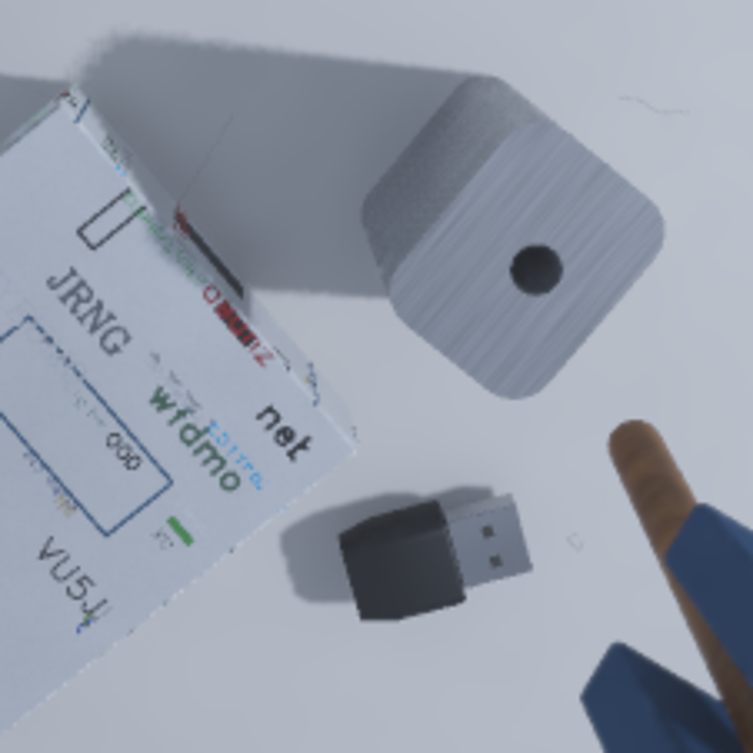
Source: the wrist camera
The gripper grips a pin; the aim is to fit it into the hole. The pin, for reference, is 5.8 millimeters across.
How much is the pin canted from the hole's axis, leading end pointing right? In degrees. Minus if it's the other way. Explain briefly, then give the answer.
Leading end at [633, 442]
10 mm back along its center line: [656, 487]
If it were straight, that would be at [660, 482]
The difference has a component of 4.4 px left
At about 10.06 px/mm, that's 4.4 / 10.06 = 0.4 mm
Its rear end leans asin(0.4 / 10) = 2° that way, so its leading end points right
Final answer: 2
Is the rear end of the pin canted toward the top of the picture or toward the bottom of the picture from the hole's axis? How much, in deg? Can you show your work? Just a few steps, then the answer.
Leading end at [633, 442]
10 mm back along its center line: [656, 487]
If it were straight, that would be at [660, 482]
The difference has a component of 5.3 px toward the bottom of the picture
At about 9.73 px/mm, that's 5.3 / 9.73 = 0.5 mm
Its rear end leans asin(0.5 / 10) = 3° that way, so its leading end points toward the top of the picture
Final answer: Down, 3°
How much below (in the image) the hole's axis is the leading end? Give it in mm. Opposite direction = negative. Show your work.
Leading end at [633, 442], hole at [536, 270]
Gap along the axis ≈ 45.1 mm
Pushed straight in, it lands at [544, 312]
Its miss has a component of 42.6 px toward the bottom of the picture
Scale that way ≈ 7.19 px/mm
Offset = 42.6 / 7.19 = 5.9 mm
Final answer: 5.9
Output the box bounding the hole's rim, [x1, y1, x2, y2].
[510, 244, 562, 295]
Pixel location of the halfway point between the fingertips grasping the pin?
[726, 648]
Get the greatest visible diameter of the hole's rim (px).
53 px
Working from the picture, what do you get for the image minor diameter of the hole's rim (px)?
51 px
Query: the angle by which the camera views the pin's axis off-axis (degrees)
28°
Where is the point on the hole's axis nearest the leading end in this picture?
[624, 388]
